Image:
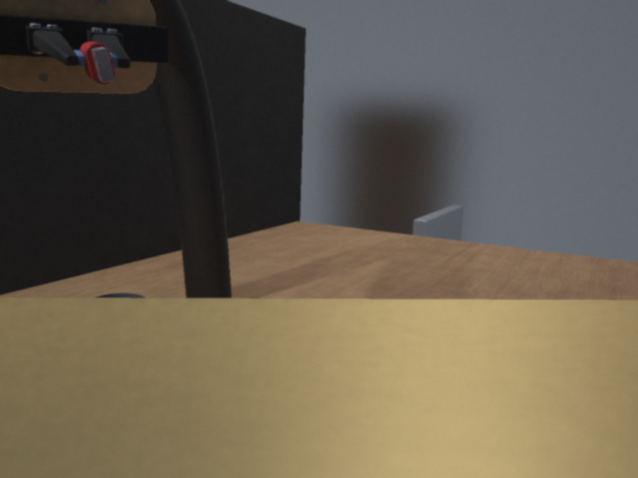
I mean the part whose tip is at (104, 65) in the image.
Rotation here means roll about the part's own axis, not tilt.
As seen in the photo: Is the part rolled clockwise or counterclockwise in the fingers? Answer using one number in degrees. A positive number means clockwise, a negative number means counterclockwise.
-12
